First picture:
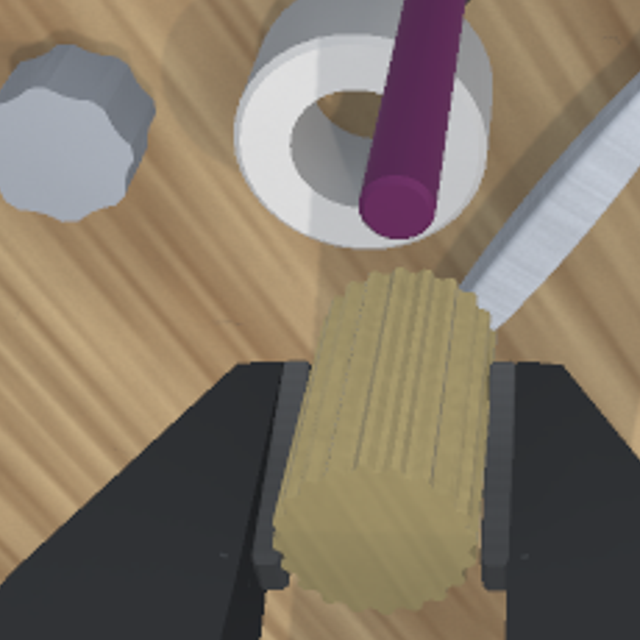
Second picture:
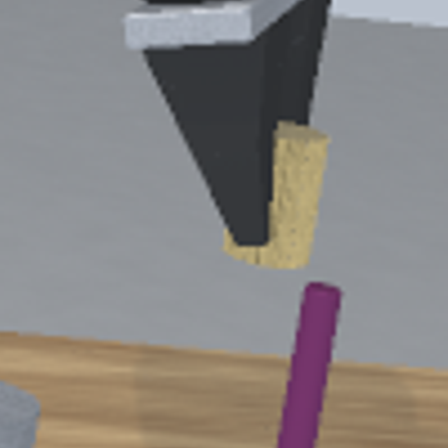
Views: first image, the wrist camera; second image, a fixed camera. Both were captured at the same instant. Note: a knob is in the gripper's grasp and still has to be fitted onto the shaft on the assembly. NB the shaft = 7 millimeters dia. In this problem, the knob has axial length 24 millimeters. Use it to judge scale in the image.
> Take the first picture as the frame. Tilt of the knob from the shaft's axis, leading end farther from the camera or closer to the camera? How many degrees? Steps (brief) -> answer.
Leading end at (409, 337)
20 mm back along its center line: (381, 504)
If it were straight, that would be at (384, 501)
The difference has a component of 3.3 px farther from the camera
At about 9.29 px/mm, that's 3.3 / 9.29 = 0.4 mm
Its back end leans asin(0.4 / 20) = 1° that way, so its leading end points closer to the camera
Final answer: closer, 1°

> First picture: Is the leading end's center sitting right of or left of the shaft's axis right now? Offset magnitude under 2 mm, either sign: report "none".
right

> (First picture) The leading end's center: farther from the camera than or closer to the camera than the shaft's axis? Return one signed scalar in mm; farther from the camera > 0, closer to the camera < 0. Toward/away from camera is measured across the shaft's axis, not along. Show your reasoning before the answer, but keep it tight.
The first picture: leading end at (409, 337), shaft at (396, 211)
The second picture: leading end at (265, 255), shaft at (323, 287)
Let g be the gap along the axis, d the offset away from the first picture's camera, and s the offset to the right in the first picture
s ≈ 3.0 mm
In the first picture it looks 11.0 mm out along the axis: 0.58 g + 0.81 d - 0.02 s = 11.0
In the second picture it looks 3.6 mm out along the axis: 0.96 g + 0.08 d - 0.26 s = 3.6
Solving: g = 3.6 mm, d = 11.0 mm
Final answer: 11.0

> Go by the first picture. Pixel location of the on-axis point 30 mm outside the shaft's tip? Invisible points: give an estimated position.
(352, 451)

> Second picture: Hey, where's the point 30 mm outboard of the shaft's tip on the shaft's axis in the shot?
(351, 130)

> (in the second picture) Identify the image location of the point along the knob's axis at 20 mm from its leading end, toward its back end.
(282, 151)

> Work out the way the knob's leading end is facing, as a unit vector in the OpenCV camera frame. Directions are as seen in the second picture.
[-0.13, 0.98, 0.15]

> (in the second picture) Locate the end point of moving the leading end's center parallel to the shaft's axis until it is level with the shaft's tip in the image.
(262, 274)

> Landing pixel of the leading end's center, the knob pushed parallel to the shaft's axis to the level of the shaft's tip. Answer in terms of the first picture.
(413, 311)

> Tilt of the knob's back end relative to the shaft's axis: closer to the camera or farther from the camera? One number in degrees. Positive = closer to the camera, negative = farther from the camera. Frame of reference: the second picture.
-1
